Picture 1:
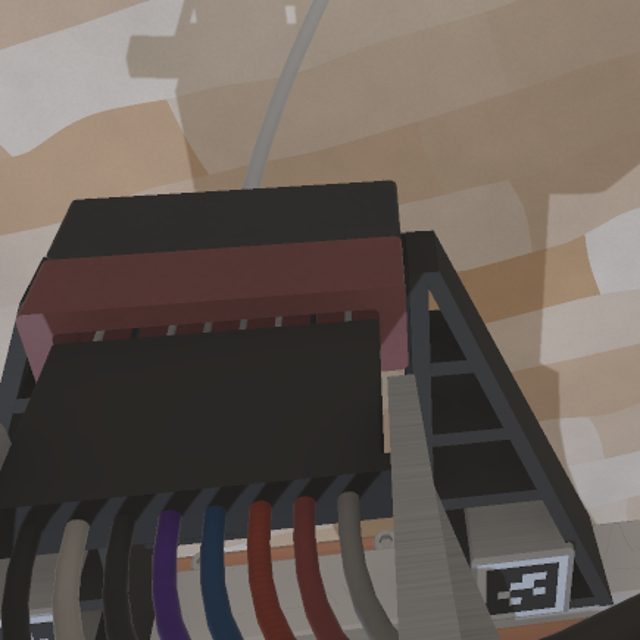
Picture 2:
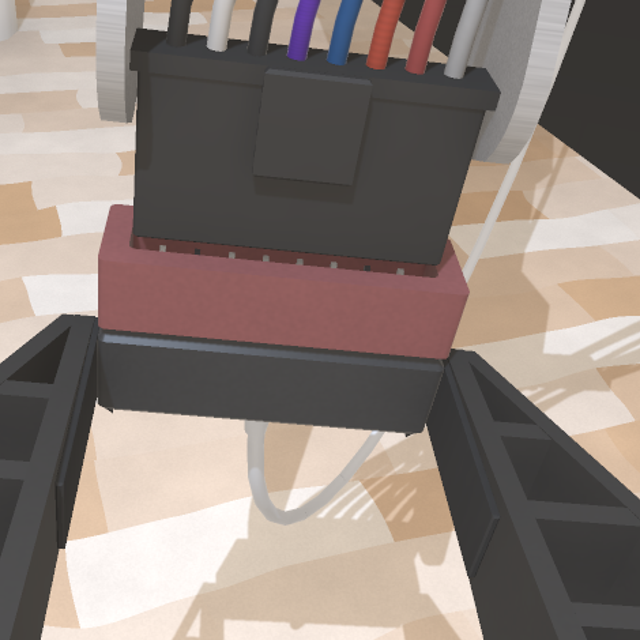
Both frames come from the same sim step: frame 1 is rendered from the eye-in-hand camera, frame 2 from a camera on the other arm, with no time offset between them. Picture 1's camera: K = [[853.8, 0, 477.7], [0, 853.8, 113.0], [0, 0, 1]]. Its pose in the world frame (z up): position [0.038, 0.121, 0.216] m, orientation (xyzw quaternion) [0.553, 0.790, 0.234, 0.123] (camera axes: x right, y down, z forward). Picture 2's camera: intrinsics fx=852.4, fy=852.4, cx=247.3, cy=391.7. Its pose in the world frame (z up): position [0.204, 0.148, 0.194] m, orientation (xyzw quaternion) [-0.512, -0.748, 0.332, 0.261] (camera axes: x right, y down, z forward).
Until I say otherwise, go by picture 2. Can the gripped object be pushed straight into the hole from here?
Yes. It's lined up and straight, so guide it straight in.

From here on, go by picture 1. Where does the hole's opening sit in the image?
(222, 344)

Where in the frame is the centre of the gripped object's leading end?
(221, 350)

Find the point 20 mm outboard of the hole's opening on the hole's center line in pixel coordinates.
(196, 492)

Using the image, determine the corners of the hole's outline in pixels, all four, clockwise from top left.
(50, 334), (379, 308), (381, 352), (64, 379)

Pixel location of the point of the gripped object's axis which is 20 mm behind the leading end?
(195, 503)

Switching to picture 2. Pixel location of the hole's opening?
(285, 248)

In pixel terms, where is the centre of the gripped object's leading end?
(287, 238)

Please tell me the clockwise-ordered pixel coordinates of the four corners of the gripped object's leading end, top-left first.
(137, 209), (431, 239), (440, 267), (132, 237)

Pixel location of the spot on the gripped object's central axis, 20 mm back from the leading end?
(314, 71)

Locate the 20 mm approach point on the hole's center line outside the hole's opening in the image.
(311, 83)

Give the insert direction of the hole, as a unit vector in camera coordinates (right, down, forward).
[-0.11, 0.76, 0.63]

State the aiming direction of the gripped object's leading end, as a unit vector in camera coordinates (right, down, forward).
[-0.11, 0.76, 0.63]

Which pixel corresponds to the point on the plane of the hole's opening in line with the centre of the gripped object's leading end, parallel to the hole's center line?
(285, 247)

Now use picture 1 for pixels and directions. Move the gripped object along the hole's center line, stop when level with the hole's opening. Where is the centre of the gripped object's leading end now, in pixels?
(223, 342)
